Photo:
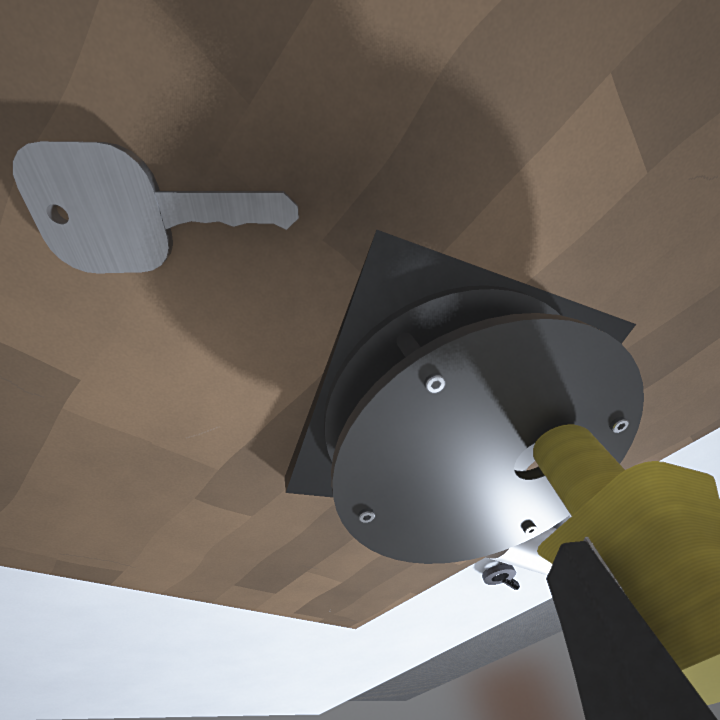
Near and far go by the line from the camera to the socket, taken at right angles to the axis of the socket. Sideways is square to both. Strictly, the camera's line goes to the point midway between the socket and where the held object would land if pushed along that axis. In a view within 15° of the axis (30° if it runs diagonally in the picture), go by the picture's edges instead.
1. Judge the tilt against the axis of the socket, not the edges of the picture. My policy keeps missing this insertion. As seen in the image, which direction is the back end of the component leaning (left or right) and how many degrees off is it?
Left, 7 degrees
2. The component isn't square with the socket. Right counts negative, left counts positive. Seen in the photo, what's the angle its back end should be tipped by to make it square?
-7°
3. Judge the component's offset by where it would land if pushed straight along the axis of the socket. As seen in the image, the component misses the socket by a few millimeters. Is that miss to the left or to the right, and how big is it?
To the right, 7.1 mm
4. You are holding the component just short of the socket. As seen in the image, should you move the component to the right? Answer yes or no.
No
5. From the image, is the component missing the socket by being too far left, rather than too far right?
No
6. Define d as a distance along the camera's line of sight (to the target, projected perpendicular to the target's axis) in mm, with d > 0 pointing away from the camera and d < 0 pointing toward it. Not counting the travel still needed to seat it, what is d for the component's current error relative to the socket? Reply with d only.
-3.4
